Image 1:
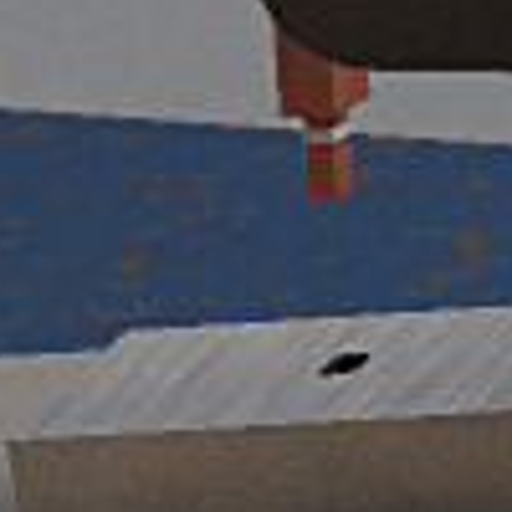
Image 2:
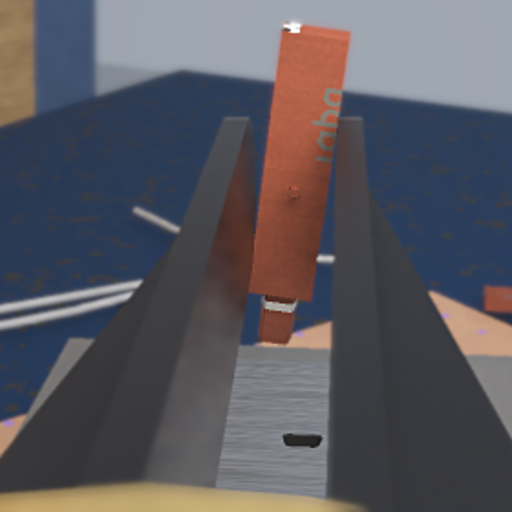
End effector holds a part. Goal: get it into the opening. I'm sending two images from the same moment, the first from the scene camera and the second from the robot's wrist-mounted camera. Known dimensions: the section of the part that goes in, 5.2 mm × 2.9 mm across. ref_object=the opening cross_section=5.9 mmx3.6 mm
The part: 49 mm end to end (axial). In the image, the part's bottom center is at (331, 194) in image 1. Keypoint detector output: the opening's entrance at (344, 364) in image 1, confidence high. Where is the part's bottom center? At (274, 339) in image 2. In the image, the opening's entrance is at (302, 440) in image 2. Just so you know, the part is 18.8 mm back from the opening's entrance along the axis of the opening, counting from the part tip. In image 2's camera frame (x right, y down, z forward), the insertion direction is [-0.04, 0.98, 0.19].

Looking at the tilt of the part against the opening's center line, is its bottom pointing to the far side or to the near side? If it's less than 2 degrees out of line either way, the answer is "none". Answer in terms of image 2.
Far side
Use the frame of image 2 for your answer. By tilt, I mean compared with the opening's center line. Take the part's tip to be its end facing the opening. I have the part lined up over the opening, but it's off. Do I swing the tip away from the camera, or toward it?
Toward the camera.
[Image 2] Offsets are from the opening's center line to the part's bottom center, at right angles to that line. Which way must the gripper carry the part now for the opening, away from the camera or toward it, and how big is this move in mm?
Away from the camera, 3.7 mm.
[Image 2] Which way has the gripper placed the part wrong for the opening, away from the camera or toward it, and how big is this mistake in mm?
Toward the camera, 3.7 mm.
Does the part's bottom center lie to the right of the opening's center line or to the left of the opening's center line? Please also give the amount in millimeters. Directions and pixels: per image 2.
4.9 mm left
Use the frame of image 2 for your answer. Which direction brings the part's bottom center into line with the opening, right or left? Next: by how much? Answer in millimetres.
4.9 mm right
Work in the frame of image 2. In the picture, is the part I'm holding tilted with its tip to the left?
Yes
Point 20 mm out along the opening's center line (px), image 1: (309, 170)
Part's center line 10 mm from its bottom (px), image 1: (324, 92)
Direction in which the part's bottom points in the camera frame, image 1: [0.06, 0.98, 0.16]
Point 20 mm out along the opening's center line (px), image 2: (306, 323)
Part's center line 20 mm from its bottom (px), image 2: (290, 219)
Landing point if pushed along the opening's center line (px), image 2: (270, 451)
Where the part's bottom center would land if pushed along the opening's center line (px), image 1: (365, 378)
